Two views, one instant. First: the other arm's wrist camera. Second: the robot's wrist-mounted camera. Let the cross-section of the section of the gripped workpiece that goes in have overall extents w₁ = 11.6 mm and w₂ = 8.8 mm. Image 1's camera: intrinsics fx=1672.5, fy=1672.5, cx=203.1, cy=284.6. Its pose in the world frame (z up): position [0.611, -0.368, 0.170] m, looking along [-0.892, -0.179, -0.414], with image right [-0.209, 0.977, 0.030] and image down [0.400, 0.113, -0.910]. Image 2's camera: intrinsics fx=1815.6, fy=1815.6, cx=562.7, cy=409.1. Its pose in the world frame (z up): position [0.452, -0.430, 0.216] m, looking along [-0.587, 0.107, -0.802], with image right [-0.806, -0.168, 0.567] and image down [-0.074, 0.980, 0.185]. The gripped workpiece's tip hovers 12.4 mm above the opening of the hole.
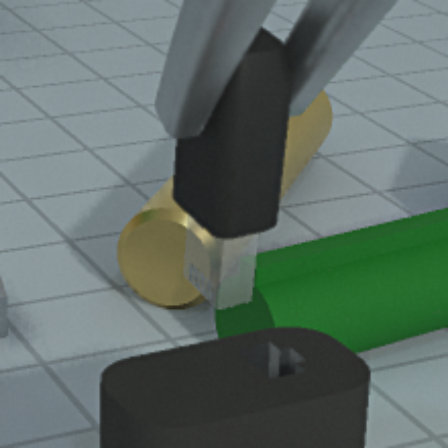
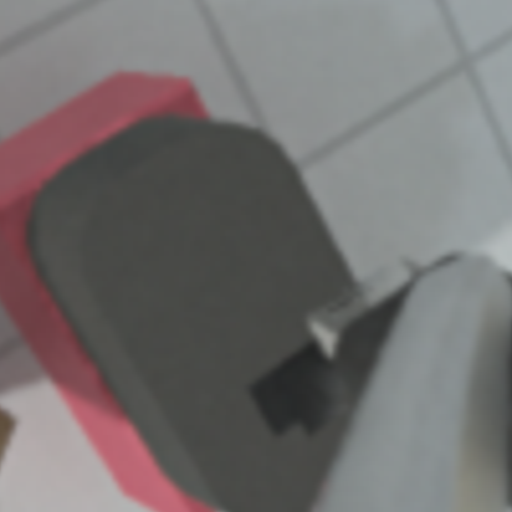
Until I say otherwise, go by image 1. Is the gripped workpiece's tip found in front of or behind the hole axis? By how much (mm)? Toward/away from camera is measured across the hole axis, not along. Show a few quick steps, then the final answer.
Image 1: tip at x=216, y=289, hole at x=270, y=360
Image 2: tip at x=367, y=311, hole at x=304, y=382
Let g be the gap along the axis, d the offset away from image 1's camera, and s the offset to the right in image 1
s ≈ -9.5 mm
In image 1 it looks 11.5 mm out along the axis: 0.89 g + 0.45 d + 0.01 s = 11.5
In image 2 it looks 3.4 mm out along the axis: 0.48 g + 0.8 d + 0.35 s = 3.4
Solving: g = 12.6 mm, d = 0.8 mm
Answer: 0.8 mm behind
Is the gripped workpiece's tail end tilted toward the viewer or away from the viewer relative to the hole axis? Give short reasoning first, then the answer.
Tip at x=216, y=289
30 mm back along its center line: x=231, y=130
If it were straight, that would be at x=223, y=119
The difference has a component of 8.1 px toward the viewer
At about 2.05 px/mm, that's 8.1 / 2.05 = 4.0 mm
Its tail end leans asin(4.0 / 30) = 8° that way, so its tip points away from the viewer
Answer: toward
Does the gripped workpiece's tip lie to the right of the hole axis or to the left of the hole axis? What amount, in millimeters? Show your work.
Tip at x=216, y=289, hole at x=270, y=360
Gap along the axis ≈ 12.4 mm
Pushed straight in, it lands at x=214, y=355
Its miss has a component of 55.8 px to the left
Scale that way ≈ 5.84 px/mm
Offset = 55.8 / 5.84 = 9.6 mm
Answer: 9.6 mm left
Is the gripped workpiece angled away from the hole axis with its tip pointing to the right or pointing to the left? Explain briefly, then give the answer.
Tip at x=216, y=289
30 mm back along its center line: x=231, y=130
If it were straight, that would be at x=223, y=119
The difference has a component of 9.2 px to the right
At about 6.25 px/mm, that's 9.2 / 6.25 = 1.5 mm
Its tail end leans asin(1.5 / 30) = 3° that way, so its tip points to the left
Answer: left
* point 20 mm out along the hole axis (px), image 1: x=275, y=252
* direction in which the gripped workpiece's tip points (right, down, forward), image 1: [-0.07, 0.84, 0.53]
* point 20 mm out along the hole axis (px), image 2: x=394, y=416
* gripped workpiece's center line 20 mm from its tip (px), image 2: x=444, y=353
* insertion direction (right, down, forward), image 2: [-0.57, -0.18, 0.80]
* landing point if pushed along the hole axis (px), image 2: x=312, y=295
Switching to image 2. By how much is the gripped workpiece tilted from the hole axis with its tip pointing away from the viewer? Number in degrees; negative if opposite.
6
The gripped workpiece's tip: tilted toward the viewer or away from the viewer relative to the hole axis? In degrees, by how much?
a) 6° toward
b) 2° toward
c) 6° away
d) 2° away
c
